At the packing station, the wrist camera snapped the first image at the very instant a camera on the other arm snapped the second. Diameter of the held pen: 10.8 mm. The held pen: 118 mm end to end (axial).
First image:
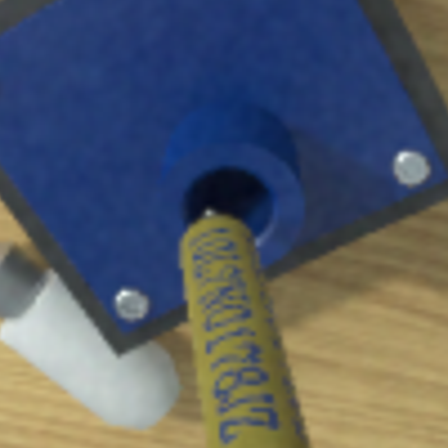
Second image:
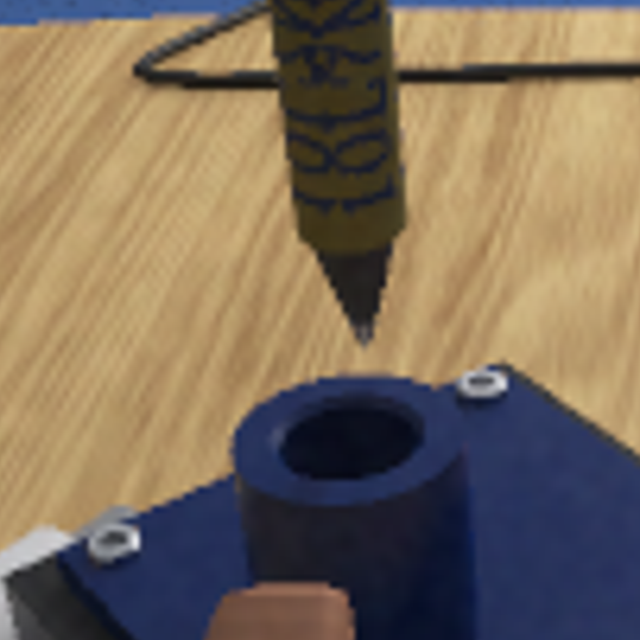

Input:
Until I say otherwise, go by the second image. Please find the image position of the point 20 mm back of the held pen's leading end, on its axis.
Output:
(346, 172)
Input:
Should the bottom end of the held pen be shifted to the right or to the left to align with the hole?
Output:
left
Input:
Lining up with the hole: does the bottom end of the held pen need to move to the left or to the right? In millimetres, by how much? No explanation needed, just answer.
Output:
2.7 mm left
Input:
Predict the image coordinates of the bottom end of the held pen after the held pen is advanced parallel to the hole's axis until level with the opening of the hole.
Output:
(372, 417)
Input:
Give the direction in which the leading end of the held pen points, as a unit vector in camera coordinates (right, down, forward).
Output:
[0.04, 0.68, 0.74]
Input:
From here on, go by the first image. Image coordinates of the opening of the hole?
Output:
(230, 210)
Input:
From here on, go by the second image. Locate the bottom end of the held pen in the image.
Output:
(365, 345)
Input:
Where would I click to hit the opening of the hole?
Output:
(347, 436)
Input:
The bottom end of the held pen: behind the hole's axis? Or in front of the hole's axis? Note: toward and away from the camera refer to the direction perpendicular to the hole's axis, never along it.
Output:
behind
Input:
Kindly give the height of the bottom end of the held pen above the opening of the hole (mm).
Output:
8.5
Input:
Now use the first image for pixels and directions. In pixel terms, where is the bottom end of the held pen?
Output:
(210, 213)
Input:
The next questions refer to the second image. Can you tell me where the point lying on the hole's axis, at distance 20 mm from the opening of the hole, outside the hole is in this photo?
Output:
(328, 259)
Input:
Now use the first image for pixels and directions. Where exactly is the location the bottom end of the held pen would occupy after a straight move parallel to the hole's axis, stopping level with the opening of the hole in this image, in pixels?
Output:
(211, 194)
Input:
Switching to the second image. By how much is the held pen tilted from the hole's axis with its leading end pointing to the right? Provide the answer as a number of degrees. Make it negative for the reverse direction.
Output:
0
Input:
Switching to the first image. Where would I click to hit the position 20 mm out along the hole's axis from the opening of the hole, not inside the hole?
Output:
(228, 258)
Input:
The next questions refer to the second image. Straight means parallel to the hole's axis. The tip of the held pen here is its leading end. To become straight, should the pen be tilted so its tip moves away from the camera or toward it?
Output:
It should be tilted so its tip moves toward the camera.
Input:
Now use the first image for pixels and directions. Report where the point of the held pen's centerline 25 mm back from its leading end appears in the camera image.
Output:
(224, 281)
